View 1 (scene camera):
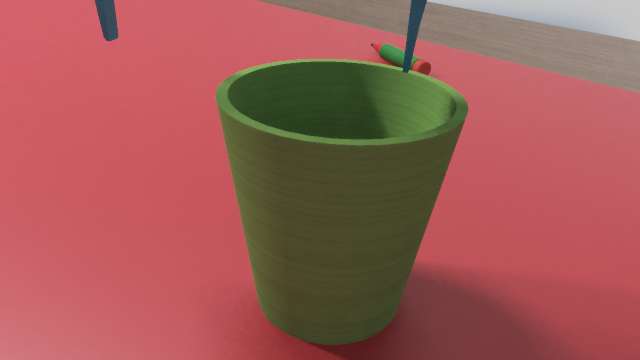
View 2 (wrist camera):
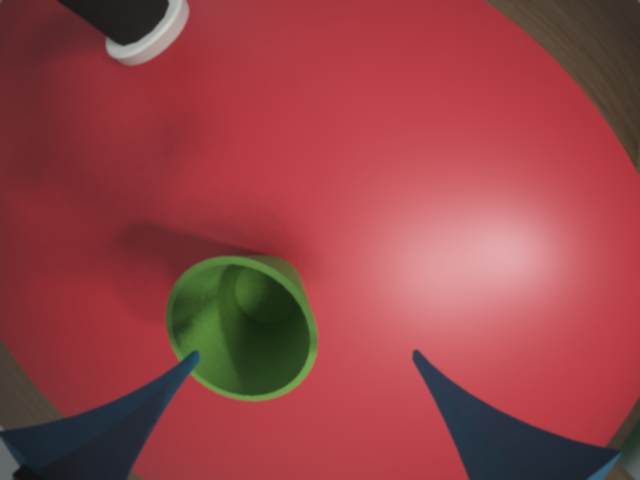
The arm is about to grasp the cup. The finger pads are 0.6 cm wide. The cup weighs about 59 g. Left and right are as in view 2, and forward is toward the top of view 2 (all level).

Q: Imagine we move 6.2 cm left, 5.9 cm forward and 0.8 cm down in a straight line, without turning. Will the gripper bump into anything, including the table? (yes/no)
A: no
